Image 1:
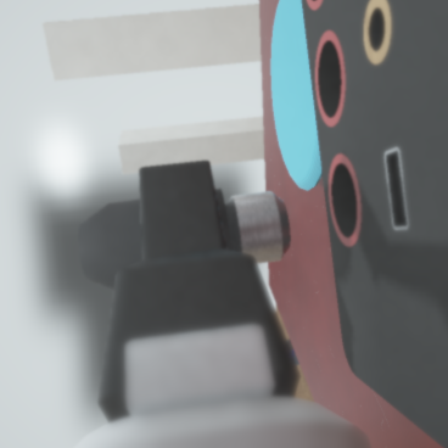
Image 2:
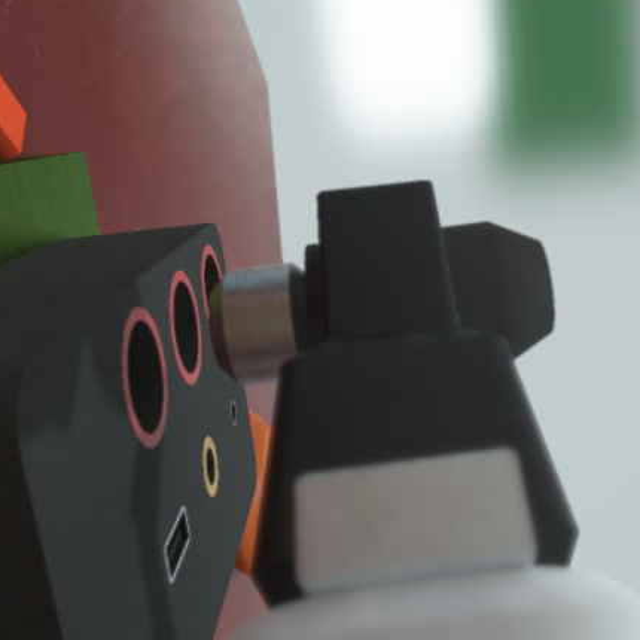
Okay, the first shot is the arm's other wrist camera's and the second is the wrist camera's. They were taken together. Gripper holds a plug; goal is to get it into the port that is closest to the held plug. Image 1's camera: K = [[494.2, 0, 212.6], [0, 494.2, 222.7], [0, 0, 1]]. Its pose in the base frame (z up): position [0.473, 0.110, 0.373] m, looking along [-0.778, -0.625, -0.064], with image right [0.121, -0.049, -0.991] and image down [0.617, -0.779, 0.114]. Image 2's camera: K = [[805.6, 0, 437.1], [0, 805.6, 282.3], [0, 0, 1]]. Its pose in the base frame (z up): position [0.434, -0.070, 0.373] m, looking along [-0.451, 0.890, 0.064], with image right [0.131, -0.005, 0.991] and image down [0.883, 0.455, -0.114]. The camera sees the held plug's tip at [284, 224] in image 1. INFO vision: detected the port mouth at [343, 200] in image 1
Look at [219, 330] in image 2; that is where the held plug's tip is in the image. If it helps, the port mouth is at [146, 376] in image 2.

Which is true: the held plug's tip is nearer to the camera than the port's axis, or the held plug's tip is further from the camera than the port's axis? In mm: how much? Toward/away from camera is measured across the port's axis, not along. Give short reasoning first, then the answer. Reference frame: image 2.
Image 2: leading end at [219, 330], port at [146, 376]
Image 1: leading end at [284, 224], port at [343, 200]
Let g be the gap along the axis, d the offset away from image 2's camera, and s the offset downward in image 2
s ≈ -5.4 mm
In image 2 it looks 10.3 mm out along the axis: 0.96 g + 0.29 d + 0.01 s = 10.3
In image 1 it looks 4.0 mm across the axis (down is positive): -0.97 d + 0.24 s = 4.0
Solving: g = 12.4 mm, d = -5.5 mm
Final answer: Nearer, 5.5 mm
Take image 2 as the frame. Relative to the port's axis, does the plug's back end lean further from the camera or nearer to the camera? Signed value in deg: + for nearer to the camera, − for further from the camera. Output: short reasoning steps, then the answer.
If it were straight, the plug would be seen about 78° from end-on
It's seen about 77° from end-on
Its back end leans 78 - 77 = 1° nearer to the camera, so its leading end points further from the camera
Final answer: 1
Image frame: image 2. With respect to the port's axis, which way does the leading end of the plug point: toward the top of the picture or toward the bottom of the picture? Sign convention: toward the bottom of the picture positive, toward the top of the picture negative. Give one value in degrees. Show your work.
Leading end at [219, 330]
30 mm back along its center line: [427, 302]
If it were straight, that would be at [428, 305]
The difference has a component of 3.4 px toward the top of the picture
At about 6.91 px/mm, that's 3.4 / 6.91 = 0.5 mm
Its back end leans asin(0.5 / 30) = 1° that way, so its leading end points toward the bottom of the picture
Final answer: 1
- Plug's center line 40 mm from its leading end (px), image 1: [116, 247]
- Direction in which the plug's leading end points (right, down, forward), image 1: [0.99, -0.13, 0.04]
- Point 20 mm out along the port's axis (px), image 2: [281, 360]
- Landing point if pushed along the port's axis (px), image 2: [130, 340]
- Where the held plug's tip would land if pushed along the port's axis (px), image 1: [336, 218]
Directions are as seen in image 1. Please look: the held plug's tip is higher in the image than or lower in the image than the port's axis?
Lower
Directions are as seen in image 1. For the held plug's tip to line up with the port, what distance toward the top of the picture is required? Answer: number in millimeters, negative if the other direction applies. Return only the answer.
3.9
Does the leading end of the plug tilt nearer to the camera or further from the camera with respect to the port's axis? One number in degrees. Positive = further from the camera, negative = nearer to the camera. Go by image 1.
-1
